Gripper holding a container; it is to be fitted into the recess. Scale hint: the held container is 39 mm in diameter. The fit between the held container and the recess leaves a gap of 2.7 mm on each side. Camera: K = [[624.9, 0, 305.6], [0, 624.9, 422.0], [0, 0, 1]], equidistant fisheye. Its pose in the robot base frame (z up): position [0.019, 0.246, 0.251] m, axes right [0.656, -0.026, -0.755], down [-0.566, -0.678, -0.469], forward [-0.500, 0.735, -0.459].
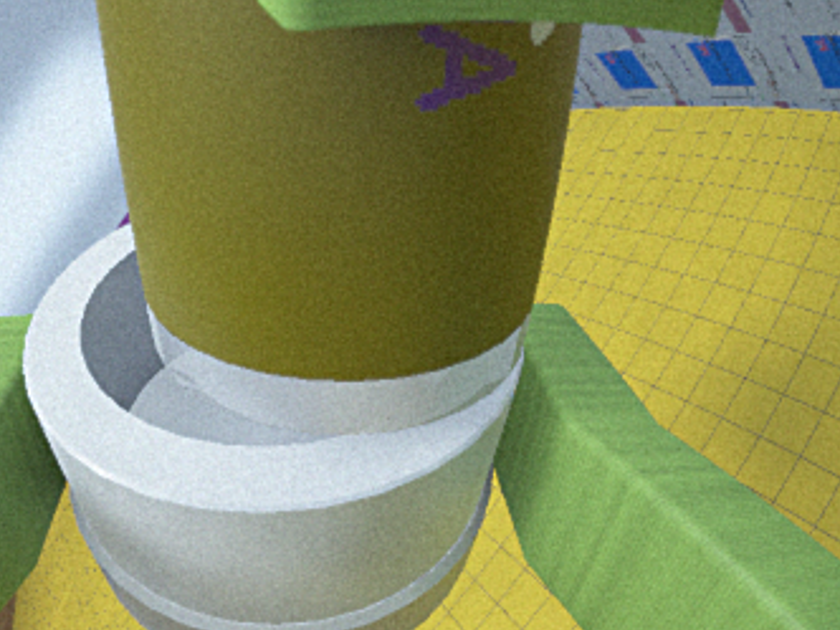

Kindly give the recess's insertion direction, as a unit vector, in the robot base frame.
[-0.75, 0.08, -0.66]

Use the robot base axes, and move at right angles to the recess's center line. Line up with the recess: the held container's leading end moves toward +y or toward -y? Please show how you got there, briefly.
Move to the right ≈ -7.5 mm, along [0.66, -0.02, -0.75]
Move away from the viewer ≈ 5.5 mm, along [0.07, 1.00, 0.04]
y: -7.5 × -0.02 + 5.5 × 1.0 = 5.6 mm
Final answer: +y

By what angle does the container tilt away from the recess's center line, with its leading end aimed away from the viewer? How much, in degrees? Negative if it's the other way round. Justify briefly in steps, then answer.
Leading end at [339, 318]
20 mm back along its center line: [340, 137]
If it were straight, that would be at [344, 142]
The difference has a component of 4.9 px away from the viewer
At about 4.07 px/mm, that's 4.9 / 4.07 = 1.2 mm
Its back end leans asin(1.2 / 20) = 3° that way, so its leading end points toward the viewer
Final answer: -3

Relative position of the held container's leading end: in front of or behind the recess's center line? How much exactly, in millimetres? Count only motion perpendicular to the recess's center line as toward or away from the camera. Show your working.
Leading end at [339, 318], recess at [271, 297]
Gap along the axis ≈ 1.2 mm
Pushed straight in, it lands at [339, 326]
Its miss has a component of 29.9 px toward the viewer
Scale that way ≈ 5.45 px/mm
Offset = 29.9 / 5.45 = 5.5 mm
Final answer: In front, 5.5 mm

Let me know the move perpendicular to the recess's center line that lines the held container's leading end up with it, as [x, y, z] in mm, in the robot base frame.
[-4.6, 5.6, 5.9]

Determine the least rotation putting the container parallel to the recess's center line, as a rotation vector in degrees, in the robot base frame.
[2, 1, -3]
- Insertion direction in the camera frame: [0.01, 0.68, 0.74]
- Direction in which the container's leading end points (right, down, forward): [0.02, 0.72, 0.70]
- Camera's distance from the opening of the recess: 7.2 cm
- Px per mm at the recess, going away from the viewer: 5.1
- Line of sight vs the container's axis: 55 degrees
